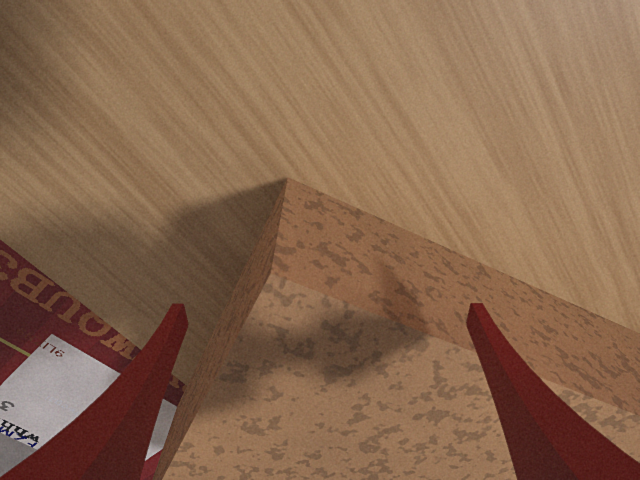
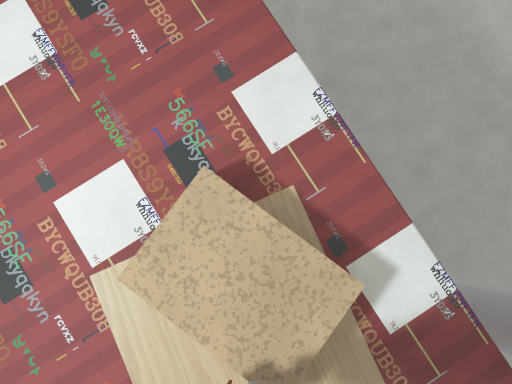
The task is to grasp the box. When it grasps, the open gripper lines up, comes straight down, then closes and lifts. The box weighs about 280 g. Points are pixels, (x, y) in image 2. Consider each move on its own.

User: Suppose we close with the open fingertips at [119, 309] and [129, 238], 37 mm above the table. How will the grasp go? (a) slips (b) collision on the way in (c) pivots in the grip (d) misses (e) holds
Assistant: a

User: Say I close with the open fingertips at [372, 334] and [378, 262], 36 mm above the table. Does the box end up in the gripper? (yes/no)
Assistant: no
